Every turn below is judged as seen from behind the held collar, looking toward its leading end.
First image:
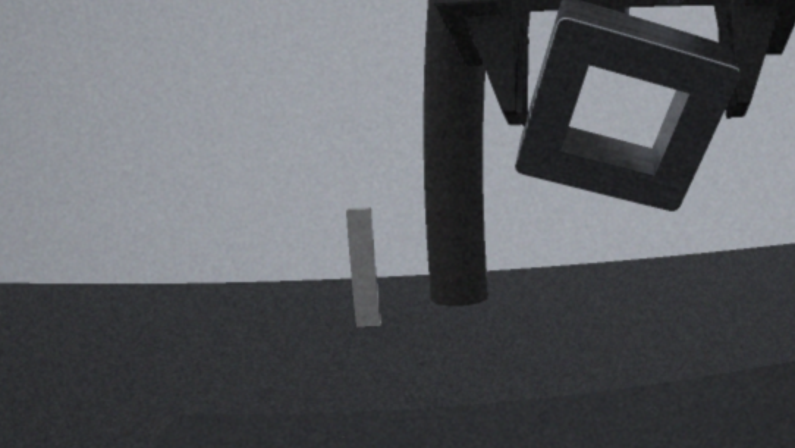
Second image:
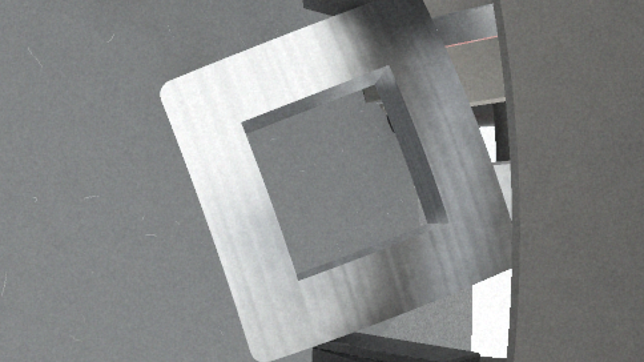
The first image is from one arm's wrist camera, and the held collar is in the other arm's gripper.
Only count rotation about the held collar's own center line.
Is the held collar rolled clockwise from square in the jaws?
No
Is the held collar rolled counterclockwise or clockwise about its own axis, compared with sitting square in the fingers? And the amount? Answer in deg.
Counterclockwise, 20 degrees
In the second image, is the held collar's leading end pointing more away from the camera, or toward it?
Away
